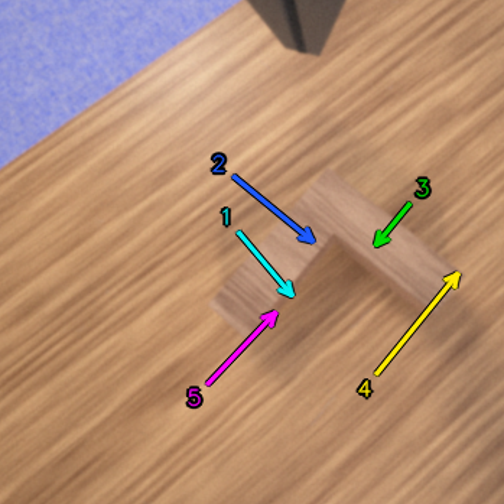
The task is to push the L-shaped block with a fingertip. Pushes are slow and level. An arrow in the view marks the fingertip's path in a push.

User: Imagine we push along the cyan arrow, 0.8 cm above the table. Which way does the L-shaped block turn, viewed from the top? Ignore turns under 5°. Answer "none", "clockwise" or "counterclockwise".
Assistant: counterclockwise
